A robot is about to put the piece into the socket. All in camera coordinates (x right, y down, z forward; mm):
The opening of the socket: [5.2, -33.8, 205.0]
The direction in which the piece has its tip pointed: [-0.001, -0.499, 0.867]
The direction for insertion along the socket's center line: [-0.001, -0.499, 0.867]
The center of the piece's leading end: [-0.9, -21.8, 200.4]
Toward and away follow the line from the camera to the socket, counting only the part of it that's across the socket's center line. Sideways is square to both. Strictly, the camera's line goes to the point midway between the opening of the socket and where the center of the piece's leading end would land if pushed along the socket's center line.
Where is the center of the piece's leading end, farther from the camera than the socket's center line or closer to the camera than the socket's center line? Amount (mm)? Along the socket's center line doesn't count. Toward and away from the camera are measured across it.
farther, 7.9 mm
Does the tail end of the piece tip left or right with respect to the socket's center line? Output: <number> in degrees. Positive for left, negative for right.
0
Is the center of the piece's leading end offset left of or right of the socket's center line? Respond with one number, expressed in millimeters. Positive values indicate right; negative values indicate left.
-6.4
